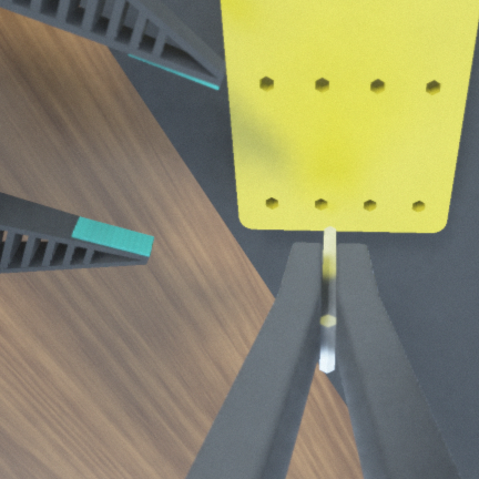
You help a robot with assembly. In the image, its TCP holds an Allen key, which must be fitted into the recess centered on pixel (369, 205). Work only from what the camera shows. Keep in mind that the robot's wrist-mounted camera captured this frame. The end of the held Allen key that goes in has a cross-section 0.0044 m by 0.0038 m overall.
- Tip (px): (330, 231)
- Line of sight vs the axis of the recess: 33 degrees
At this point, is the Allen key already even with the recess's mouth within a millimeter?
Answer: No
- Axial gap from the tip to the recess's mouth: 6.7 mm
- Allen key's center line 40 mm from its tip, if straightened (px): (328, 323)
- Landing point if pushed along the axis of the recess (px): (330, 219)
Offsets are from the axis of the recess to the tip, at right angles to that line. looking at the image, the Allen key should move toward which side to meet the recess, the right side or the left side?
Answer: the right side
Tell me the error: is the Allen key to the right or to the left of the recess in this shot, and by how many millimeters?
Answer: To the left, 13.1 millimeters
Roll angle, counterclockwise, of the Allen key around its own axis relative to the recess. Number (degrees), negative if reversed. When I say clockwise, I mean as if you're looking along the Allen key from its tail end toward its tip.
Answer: 0
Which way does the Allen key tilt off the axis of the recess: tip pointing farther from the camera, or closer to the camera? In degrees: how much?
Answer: 0 degrees
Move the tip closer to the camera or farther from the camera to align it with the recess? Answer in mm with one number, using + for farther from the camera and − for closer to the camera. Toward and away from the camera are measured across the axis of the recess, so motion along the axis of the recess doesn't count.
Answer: -4.9
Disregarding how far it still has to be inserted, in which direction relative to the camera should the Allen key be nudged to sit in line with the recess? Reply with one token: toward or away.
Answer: toward
